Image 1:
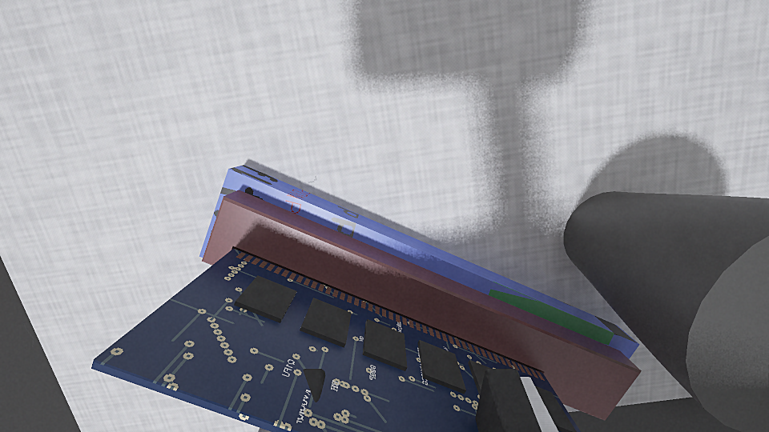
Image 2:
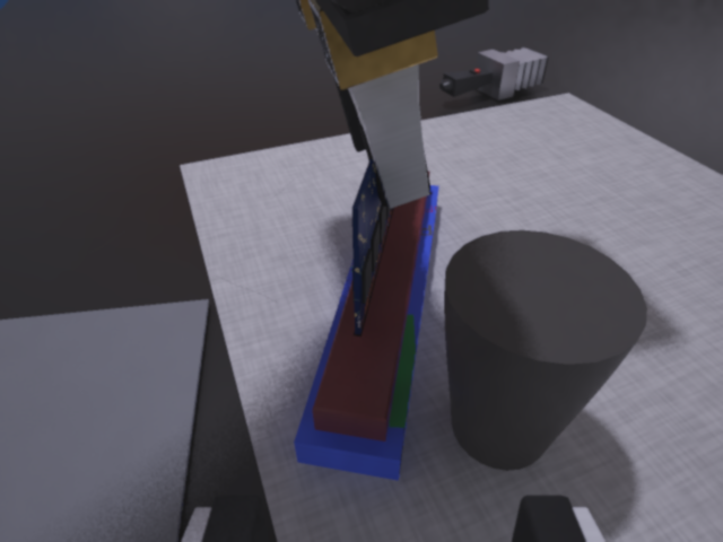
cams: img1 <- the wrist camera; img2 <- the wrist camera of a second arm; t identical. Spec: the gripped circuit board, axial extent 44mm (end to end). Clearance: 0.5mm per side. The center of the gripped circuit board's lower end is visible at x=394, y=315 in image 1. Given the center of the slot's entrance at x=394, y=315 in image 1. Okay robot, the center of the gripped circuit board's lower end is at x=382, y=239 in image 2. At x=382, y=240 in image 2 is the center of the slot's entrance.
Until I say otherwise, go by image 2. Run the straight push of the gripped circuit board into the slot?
Yes. It's lined up and straight, so push it straight in.
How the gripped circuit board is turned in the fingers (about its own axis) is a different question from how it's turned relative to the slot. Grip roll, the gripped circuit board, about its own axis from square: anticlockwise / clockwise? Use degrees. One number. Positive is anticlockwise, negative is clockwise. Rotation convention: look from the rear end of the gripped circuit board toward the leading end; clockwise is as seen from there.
-24.1
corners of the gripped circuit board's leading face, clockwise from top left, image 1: x=242, y=251, x=535, y=369, x=532, y=374, x=240, y=256
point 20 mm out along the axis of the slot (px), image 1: x=397, y=364
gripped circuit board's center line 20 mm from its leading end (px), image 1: x=397, y=364
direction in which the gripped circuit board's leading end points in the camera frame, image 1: [0.00, -0.25, 0.97]
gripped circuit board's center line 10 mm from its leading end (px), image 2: x=383, y=216
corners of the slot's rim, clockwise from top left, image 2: x=396, y=176, x=402, y=177, x=362, y=333, x=353, y=332
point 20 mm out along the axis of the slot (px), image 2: x=383, y=192
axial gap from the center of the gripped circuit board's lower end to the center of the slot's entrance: 0 mm
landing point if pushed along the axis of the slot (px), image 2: x=382, y=240
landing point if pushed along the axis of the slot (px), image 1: x=394, y=315
